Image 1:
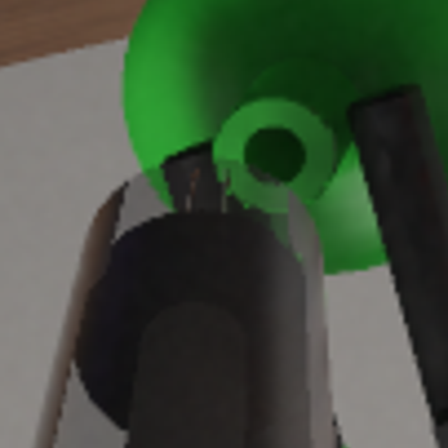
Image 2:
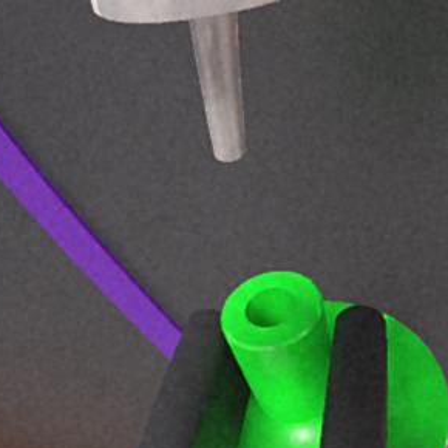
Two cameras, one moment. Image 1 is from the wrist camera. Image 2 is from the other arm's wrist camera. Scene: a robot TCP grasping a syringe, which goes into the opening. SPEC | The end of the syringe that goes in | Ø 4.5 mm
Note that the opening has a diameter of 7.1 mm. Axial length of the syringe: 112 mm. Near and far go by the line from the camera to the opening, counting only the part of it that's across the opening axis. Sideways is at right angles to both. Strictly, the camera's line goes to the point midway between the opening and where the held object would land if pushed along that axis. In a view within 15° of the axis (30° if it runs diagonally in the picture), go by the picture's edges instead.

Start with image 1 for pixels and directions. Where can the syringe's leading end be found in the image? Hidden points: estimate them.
(211, 178)
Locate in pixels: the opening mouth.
(274, 155)
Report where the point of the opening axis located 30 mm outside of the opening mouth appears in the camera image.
(215, 246)
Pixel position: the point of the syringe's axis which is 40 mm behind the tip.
(191, 370)
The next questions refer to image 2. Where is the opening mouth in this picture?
(270, 306)
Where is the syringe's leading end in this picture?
(230, 151)
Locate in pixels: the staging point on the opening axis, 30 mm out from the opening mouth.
(207, 104)
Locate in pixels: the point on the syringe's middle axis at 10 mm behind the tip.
(220, 76)
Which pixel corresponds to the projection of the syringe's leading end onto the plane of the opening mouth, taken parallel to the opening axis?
(269, 282)
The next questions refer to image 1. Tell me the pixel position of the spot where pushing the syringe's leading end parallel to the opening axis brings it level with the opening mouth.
(254, 120)
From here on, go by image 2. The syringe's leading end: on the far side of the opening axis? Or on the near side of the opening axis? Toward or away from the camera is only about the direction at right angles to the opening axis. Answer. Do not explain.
far side
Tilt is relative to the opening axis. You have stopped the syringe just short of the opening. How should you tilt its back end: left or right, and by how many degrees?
Left, 5°
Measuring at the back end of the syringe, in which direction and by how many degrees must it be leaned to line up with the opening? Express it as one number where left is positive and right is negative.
+5°
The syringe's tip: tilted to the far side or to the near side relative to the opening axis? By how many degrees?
far side, 9°
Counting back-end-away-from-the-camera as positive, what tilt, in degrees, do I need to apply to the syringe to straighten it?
9 degrees
